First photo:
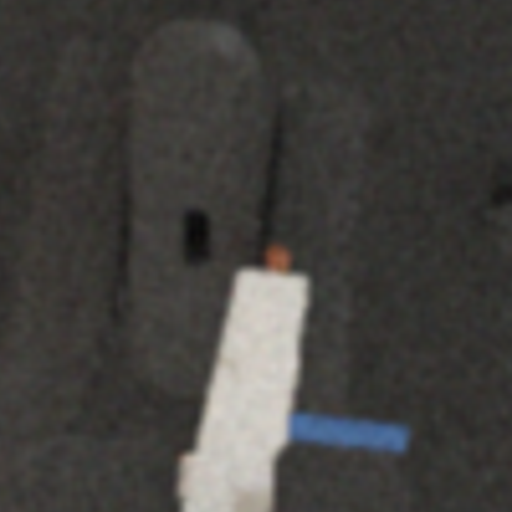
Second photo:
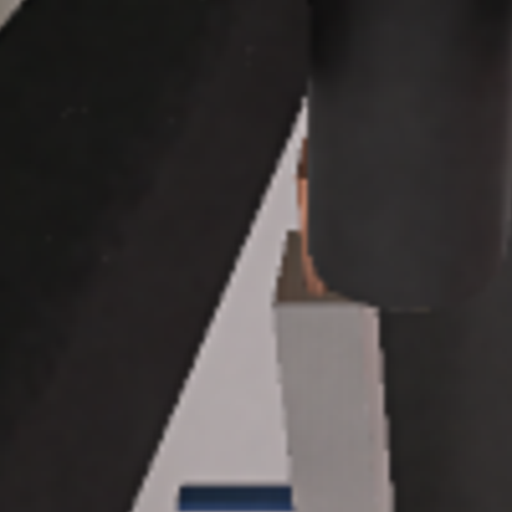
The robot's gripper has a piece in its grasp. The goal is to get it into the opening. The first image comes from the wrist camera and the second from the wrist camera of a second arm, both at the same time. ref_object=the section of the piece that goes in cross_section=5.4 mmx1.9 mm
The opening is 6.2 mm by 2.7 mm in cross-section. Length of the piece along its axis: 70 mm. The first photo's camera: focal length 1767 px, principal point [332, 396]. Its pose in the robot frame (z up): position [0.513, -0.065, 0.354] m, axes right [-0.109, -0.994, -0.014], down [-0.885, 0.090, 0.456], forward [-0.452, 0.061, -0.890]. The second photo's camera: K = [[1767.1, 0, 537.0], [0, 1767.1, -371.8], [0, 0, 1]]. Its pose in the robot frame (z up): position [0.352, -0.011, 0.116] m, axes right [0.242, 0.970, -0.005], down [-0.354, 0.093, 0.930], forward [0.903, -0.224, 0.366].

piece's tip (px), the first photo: [276, 271]
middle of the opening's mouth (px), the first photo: [195, 238]
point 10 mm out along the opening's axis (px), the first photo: [190, 279]
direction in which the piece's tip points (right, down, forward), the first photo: [0.04, -0.43, 0.90]
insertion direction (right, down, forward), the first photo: [-0.02, -0.45, 0.89]
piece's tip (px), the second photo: [312, 155]
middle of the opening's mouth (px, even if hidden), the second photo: [431, 134]
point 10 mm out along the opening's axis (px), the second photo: [429, 247]
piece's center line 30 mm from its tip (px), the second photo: [341, 474]
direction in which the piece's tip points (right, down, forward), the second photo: [-0.02, -0.92, -0.38]
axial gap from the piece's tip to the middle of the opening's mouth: 0.2 mm
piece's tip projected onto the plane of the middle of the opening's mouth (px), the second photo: [312, 152]
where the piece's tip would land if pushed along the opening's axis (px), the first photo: [276, 270]

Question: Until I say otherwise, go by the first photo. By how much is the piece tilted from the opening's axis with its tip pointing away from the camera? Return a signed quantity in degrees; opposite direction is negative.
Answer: 1

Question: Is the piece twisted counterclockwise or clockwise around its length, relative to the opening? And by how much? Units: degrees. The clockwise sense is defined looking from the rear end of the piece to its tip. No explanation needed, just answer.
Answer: clockwise, 3 degrees

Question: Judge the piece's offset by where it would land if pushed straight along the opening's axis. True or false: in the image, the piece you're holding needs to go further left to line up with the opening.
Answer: True

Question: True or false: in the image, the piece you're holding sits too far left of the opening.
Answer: False

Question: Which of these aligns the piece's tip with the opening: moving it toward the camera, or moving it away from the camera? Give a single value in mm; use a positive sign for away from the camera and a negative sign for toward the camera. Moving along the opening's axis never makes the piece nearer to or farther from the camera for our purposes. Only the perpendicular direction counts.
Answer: -2.7

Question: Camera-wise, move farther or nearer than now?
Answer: Nearer
